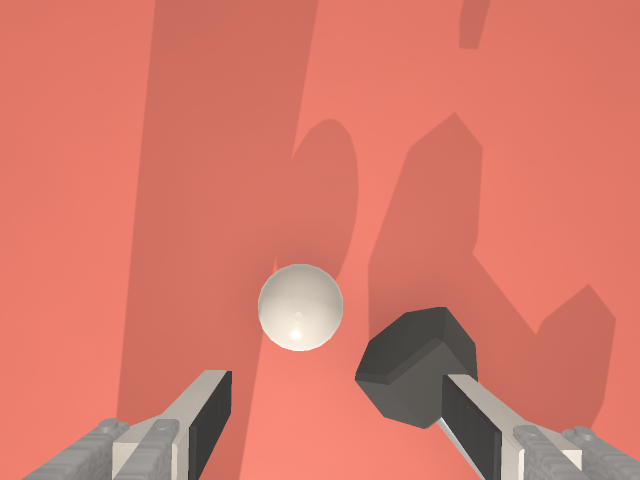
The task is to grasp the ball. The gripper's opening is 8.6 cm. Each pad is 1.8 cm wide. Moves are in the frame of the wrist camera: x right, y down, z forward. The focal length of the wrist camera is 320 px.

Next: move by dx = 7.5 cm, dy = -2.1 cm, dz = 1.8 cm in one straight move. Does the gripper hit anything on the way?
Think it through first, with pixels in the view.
Path of the gripper's tip: (337, 393) to (496, 329)
Height above the table: 8.5 cm to 6.8 cm
Nothing is in the way.
Answer: No.

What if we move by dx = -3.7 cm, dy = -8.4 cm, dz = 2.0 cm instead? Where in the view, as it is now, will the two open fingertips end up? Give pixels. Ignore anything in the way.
(164, 194) and (347, 198)

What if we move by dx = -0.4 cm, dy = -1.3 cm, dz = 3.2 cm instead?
(241, 336) and (410, 340)
